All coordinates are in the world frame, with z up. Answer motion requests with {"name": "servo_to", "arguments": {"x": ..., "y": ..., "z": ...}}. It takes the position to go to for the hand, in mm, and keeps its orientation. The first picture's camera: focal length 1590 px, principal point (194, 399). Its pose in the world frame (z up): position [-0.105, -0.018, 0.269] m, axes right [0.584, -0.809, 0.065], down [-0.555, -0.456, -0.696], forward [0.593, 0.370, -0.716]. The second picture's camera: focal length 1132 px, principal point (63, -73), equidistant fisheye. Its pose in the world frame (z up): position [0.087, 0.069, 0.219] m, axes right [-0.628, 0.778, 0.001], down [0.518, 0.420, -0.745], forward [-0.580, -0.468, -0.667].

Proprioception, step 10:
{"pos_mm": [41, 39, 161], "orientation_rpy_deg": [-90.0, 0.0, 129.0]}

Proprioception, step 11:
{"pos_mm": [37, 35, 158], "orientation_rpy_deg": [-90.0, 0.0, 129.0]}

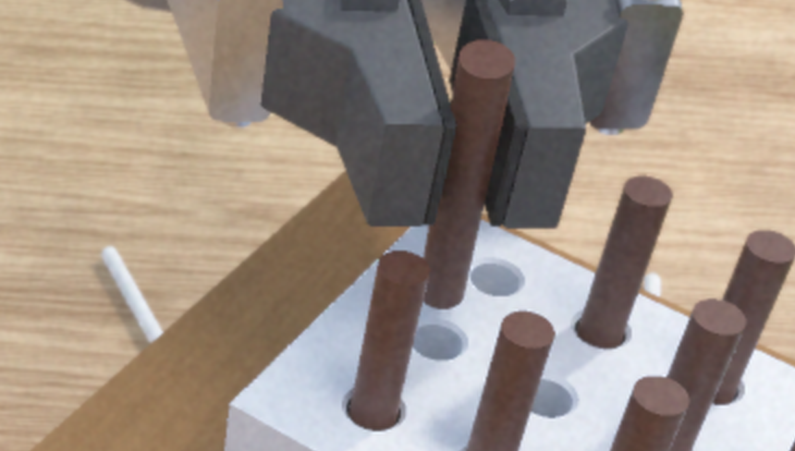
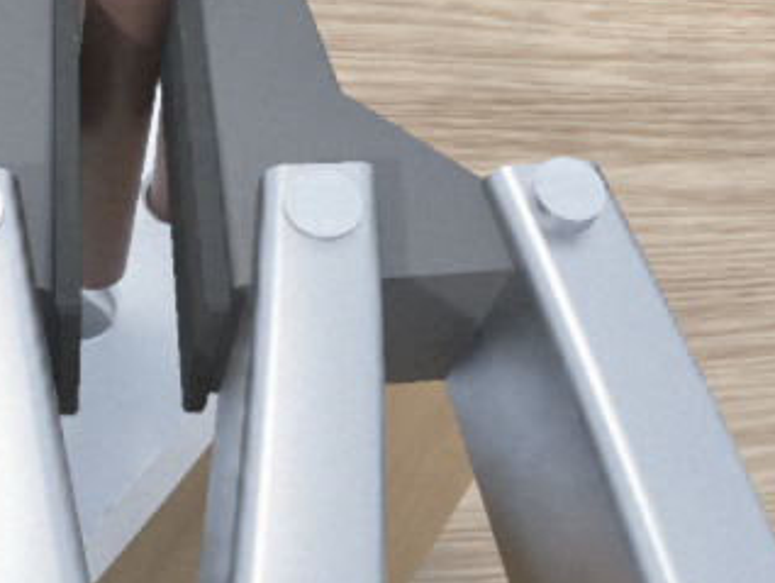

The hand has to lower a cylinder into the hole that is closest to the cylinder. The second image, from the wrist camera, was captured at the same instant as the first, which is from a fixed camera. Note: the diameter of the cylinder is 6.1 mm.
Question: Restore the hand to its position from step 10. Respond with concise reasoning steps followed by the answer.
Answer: Now at [37, 35, 158]
Move by [4, 4, 3]
x: 37 + 4 = 41
y: 35 + 4 = 39
z: 158 + 3 = 161
Answer: {"name": "servo_to", "arguments": {"x": 41, "y": 39, "z": 161}}
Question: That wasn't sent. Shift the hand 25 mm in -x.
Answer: {"name": "servo_to", "arguments": {"x": 12, "y": 35, "z": 158}}
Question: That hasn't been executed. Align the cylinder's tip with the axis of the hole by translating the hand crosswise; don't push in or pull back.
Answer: {"name": "servo_to", "arguments": {"x": 37, "y": 34, "z": 158}}
